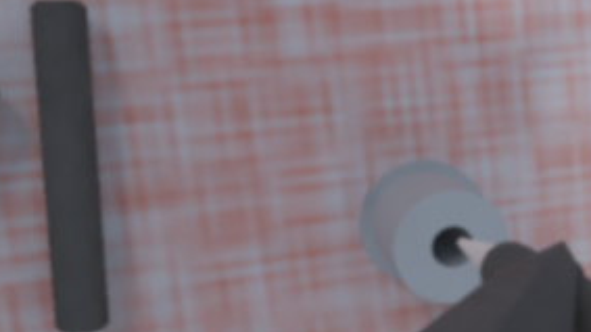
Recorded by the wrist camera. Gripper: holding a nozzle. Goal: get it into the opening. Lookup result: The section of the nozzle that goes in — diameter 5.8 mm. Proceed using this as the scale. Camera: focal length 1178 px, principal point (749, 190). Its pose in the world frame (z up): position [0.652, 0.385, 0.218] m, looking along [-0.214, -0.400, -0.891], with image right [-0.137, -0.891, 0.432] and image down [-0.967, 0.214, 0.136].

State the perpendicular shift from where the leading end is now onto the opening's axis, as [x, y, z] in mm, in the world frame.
[-4.4, -1.5, 0.0]
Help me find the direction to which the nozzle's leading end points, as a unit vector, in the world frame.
[-0.02, 0.04, -1.00]
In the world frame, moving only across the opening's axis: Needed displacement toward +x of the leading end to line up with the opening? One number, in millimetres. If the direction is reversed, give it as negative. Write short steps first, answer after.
Move to the right ≈ 2.2 mm, along [-0.15, -0.99, 0.00]
Move toward the bottom of the picture ≈ 4.1 mm, along [-0.99, 0.15, 0.00]
x: 2.2 × -0.15 + 4.1 × -0.99 = -4.4 mm
Answer: -4.4
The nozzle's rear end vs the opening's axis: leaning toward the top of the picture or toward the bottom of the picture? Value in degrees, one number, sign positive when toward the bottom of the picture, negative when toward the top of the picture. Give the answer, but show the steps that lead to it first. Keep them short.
Leading end at (461, 242)
50 mm back along its center line: (575, 309)
If it were straight, that would be at (557, 320)
The difference has a component of 9.4 px toward the top of the picture
At about 8.68 px/mm, that's 9.4 / 8.68 = 1.1 mm
Its rear end leans asin(1.1 / 50) = 1° that way, so its leading end points toward the bottom of the picture
Answer: -1
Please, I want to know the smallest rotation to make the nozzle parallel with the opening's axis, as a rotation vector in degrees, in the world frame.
[-3, -1, 0]
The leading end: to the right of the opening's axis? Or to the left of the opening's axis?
Left
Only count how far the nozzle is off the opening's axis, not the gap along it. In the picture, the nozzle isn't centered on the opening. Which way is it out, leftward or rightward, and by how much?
Leftward, 2.2 mm
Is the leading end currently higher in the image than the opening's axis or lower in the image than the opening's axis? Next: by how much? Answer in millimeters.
Higher, 4.1 mm
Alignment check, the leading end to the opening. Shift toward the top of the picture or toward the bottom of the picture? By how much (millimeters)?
Down, 4.1 mm
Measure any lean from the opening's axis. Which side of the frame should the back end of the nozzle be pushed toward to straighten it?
Left
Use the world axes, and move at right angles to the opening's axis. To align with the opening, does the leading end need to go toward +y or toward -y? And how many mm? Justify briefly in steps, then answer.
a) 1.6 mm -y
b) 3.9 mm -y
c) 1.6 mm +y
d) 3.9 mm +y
Move to the right ≈ 2.2 mm, along [-0.15, -0.99, 0.00]
Move toward the bottom of the picture ≈ 4.1 mm, along [-0.99, 0.15, 0.00]
y: 2.2 × -0.99 + 4.1 × 0.15 = -1.6 mm
Answer: a
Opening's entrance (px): (453, 246)
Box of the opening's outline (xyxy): [431, 226, 474, 267]
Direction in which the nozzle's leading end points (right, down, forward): [-0.47, -0.11, 0.88]
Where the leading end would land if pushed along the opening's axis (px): (438, 223)
